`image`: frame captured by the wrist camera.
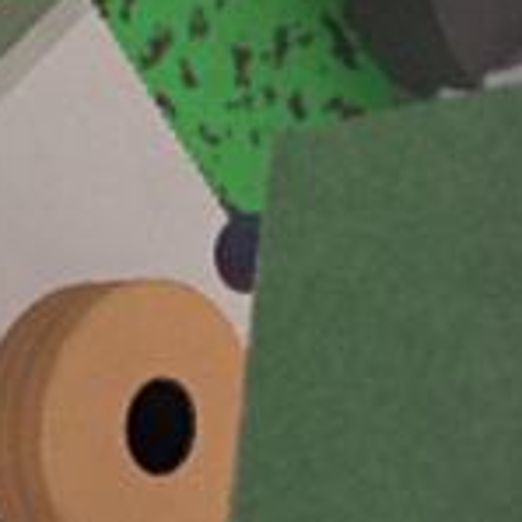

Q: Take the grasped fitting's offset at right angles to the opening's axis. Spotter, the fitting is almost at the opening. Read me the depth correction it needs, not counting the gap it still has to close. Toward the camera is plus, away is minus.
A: +0.8 mm
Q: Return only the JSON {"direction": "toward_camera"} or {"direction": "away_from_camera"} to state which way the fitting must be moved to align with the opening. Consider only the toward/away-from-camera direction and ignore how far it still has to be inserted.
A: {"direction": "toward_camera"}
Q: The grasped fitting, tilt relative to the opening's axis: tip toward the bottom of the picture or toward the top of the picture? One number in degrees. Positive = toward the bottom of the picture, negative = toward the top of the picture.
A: -6
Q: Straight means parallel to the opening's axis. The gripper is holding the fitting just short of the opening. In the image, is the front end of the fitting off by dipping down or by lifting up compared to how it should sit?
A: up
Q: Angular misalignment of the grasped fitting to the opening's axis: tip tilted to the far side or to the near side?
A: Far side
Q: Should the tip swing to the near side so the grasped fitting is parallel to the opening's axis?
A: Yes
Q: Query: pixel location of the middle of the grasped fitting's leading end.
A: [244, 252]
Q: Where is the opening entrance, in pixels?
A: [161, 426]
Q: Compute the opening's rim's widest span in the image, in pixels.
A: 92 px
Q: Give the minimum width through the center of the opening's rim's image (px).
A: 65 px
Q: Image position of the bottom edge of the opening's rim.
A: [162, 472]
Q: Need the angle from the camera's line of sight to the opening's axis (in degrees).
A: 45 degrees
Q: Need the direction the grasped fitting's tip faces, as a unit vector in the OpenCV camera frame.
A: [-0.76, 0.01, 0.65]
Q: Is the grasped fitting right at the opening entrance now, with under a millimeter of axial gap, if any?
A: No
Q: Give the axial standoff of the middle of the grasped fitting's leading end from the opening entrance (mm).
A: 7.1 mm
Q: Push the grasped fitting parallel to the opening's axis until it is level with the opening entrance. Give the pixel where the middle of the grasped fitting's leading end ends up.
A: [167, 258]
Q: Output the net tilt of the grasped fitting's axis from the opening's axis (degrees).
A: 10 degrees
